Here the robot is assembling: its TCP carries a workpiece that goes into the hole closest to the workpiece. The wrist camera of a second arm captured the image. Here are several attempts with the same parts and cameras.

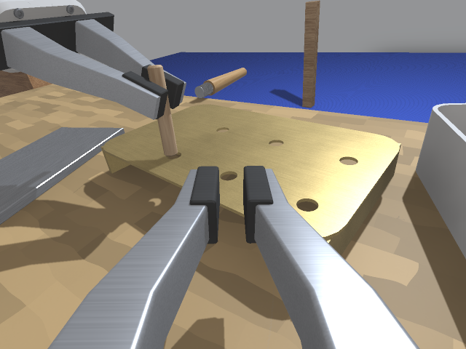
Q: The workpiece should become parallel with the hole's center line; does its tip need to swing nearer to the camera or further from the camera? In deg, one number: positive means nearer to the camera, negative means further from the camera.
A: -6
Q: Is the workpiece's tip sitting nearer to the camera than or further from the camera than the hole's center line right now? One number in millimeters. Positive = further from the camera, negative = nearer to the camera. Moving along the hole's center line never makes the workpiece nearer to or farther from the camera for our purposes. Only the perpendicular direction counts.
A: -0.9

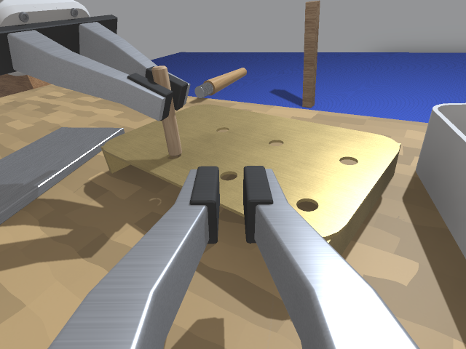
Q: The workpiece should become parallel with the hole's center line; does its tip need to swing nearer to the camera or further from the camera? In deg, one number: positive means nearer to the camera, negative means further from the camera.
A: -3
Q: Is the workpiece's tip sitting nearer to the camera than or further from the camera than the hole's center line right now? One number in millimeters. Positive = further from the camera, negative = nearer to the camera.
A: 0.5

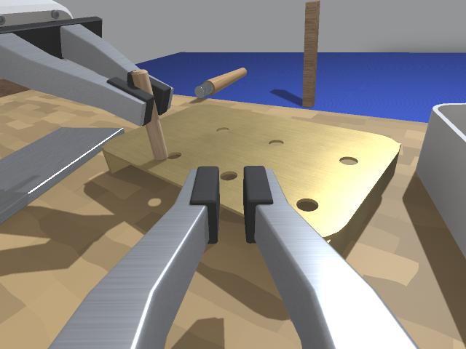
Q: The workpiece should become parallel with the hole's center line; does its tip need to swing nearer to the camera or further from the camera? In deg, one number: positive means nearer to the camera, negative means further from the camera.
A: 0
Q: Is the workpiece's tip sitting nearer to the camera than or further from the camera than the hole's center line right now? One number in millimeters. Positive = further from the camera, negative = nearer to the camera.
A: -1.2

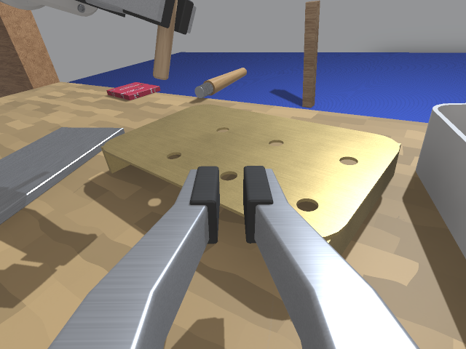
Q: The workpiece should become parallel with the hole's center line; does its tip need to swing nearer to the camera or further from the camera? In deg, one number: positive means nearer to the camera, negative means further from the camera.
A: -5
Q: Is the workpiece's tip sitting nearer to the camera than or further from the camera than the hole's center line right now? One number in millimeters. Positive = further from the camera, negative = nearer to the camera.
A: 2.9

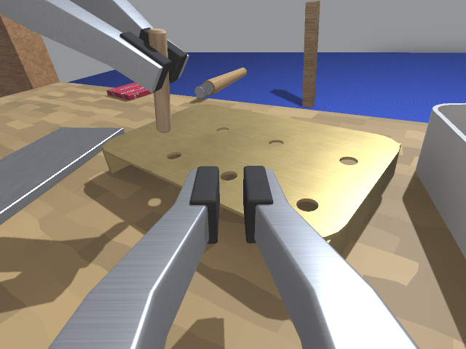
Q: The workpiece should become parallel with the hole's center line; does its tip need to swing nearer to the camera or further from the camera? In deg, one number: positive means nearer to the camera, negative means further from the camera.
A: 7
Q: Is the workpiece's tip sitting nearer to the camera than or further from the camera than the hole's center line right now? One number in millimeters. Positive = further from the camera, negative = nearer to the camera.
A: -5.8

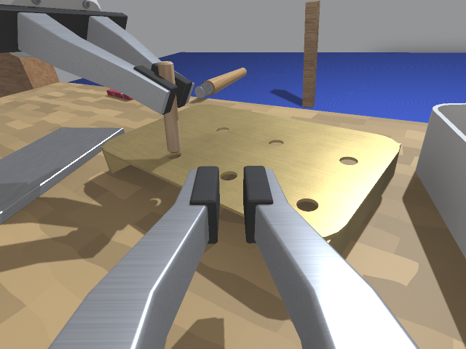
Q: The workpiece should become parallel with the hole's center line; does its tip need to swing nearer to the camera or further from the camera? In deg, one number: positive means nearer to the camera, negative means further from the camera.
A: -3
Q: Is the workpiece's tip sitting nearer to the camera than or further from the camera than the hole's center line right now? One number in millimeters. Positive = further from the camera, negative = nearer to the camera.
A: 1.1

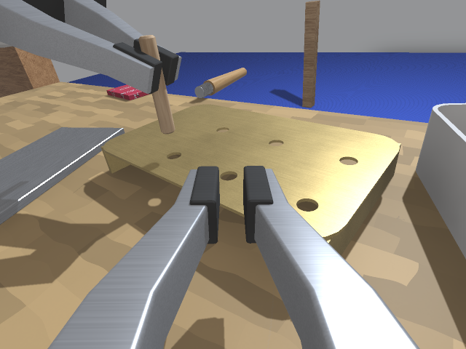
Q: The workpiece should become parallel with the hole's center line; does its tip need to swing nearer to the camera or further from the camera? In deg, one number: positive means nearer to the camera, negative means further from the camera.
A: 0
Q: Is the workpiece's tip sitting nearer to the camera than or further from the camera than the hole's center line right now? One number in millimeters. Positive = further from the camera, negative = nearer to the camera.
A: 0.0

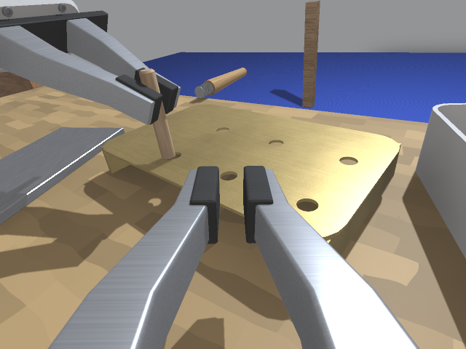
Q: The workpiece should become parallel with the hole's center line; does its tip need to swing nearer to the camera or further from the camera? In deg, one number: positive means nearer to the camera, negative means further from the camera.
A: -1
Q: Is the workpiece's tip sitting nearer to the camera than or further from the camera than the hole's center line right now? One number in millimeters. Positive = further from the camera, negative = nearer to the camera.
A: -2.0
